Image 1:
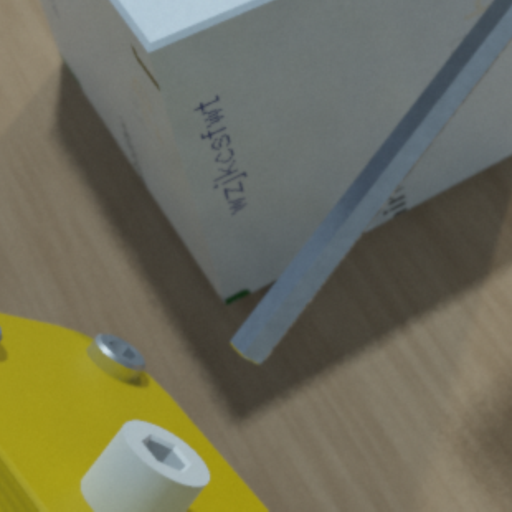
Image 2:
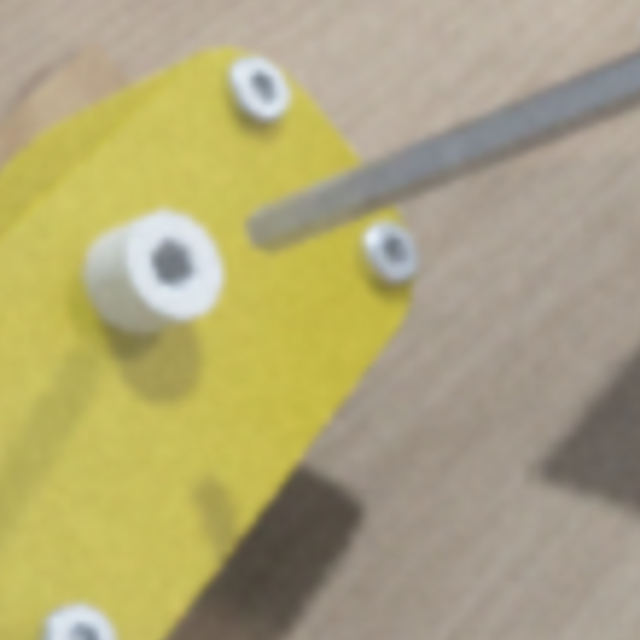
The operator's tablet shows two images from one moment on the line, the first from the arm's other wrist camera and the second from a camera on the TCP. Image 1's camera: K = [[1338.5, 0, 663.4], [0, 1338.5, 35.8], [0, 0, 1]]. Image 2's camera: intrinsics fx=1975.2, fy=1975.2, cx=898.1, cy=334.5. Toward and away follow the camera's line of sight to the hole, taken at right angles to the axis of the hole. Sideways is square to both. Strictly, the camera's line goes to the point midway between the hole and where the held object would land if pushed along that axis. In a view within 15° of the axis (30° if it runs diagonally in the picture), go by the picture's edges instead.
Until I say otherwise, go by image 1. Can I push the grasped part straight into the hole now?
Yes. It's lined up and straight, so guide it straight in.
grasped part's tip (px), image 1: [246, 352]
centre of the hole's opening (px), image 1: [166, 453]
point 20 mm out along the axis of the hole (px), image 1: [324, 248]
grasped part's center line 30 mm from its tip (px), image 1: [477, 53]
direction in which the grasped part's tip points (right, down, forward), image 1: [-0.60, 0.79, -0.08]
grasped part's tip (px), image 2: [262, 232]
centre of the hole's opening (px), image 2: [175, 264]
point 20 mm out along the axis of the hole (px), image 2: [355, 190]
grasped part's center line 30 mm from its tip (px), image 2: [565, 108]
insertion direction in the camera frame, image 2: [-0.82, 0.24, 0.53]
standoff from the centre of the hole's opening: 10 mm
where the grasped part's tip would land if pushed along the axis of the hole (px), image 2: [177, 267]
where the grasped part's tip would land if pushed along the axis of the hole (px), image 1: [168, 453]
